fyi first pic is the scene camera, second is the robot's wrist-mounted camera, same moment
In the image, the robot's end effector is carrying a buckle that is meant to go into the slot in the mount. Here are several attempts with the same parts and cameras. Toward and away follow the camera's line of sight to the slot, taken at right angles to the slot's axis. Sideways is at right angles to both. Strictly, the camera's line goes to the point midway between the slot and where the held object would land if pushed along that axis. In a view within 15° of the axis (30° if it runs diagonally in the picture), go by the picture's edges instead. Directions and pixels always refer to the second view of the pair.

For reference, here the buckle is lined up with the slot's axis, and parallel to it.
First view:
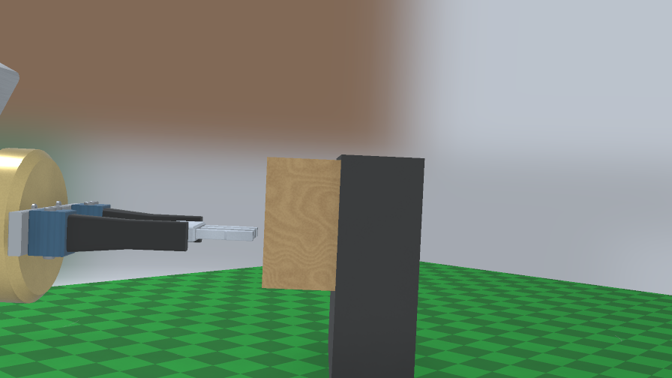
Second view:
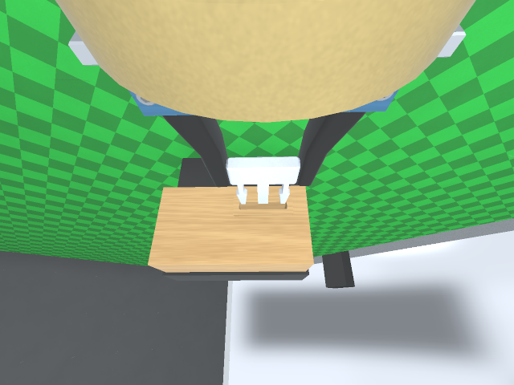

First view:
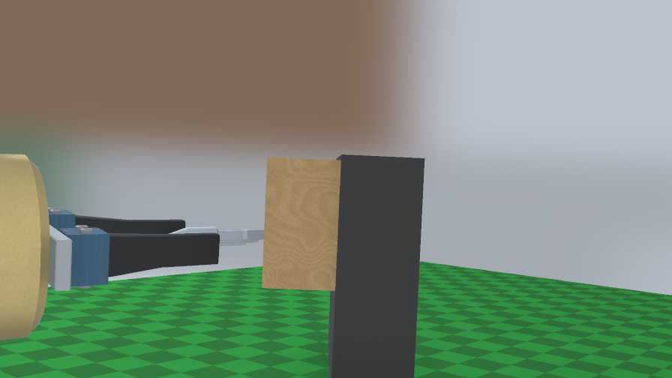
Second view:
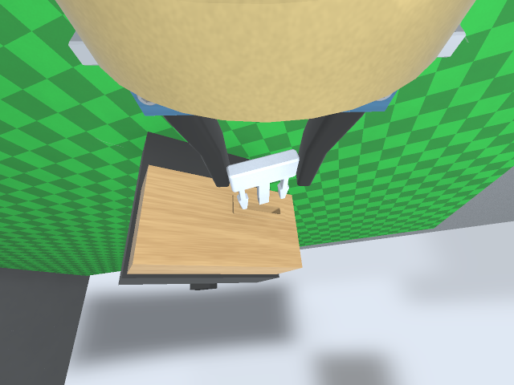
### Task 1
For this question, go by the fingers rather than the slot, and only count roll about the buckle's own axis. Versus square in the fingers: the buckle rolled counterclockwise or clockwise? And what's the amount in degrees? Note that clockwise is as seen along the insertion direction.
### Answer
Counterclockwise, 16°
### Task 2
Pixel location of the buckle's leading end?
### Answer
(263, 200)
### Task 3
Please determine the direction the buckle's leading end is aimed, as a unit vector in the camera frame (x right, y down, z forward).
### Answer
[0.02, 0.45, 0.89]
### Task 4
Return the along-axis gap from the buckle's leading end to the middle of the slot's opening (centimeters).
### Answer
0.79 cm
